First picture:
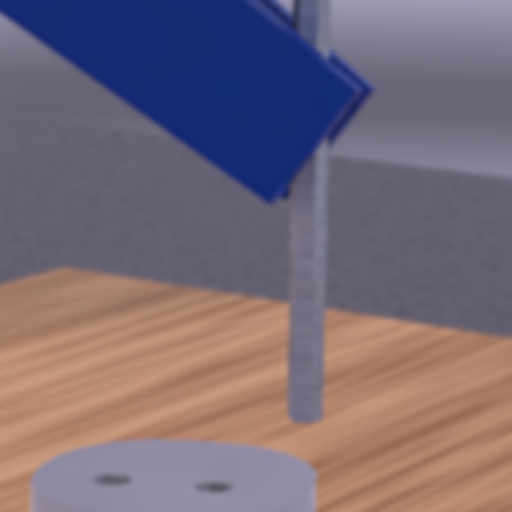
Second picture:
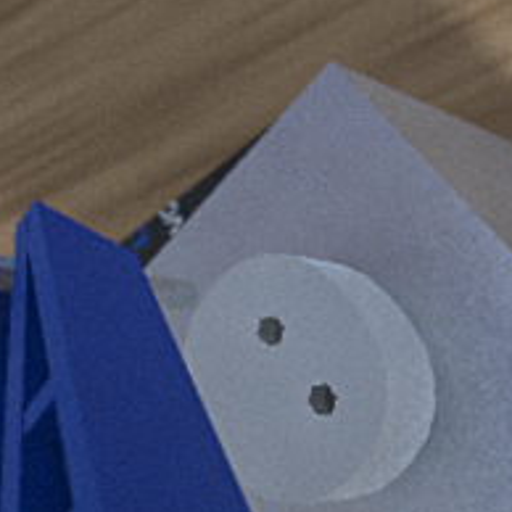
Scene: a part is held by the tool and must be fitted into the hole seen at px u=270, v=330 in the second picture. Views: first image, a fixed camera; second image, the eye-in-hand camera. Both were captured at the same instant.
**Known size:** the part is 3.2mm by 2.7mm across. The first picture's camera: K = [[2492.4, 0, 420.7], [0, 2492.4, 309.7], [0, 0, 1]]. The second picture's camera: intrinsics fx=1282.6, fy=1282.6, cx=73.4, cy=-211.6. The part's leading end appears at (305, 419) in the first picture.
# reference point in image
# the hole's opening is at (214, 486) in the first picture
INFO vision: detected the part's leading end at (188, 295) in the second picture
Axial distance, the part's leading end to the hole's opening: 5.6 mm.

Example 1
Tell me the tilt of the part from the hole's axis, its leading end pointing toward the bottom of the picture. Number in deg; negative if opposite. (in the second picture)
0.0

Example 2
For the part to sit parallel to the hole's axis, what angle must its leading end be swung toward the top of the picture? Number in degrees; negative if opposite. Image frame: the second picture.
0.0

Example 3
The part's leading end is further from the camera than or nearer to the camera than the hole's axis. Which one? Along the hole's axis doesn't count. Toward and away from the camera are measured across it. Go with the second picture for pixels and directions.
further

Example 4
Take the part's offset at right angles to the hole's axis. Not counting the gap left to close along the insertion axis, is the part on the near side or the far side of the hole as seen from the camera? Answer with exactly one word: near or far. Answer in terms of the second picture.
far
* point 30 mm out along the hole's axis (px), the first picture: (216, 143)
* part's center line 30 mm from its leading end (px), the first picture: (310, 75)
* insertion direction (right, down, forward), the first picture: [-0.03, 0.97, 0.22]
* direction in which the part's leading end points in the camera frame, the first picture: [-0.03, 0.97, 0.22]
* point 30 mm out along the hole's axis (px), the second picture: (120, 317)
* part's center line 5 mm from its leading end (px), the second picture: (164, 292)
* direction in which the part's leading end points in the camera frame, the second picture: [0.58, 0.35, 0.73]
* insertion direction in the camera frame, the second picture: [0.58, 0.35, 0.73]
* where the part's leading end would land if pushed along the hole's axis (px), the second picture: (213, 298)
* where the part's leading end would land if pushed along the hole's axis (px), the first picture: (304, 481)
